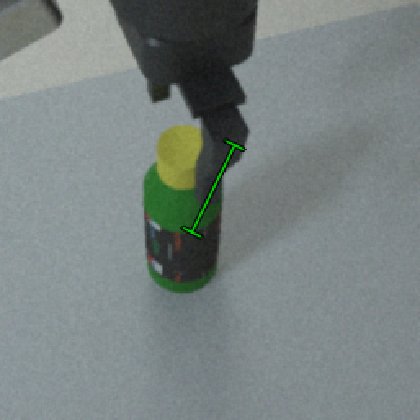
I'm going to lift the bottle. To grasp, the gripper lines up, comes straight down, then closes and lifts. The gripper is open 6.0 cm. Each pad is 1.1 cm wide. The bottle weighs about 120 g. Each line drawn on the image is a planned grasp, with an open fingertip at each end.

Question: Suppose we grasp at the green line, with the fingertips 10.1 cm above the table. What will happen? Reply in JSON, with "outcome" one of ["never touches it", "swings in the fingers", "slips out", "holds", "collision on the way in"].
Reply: {"outcome": "slips out"}
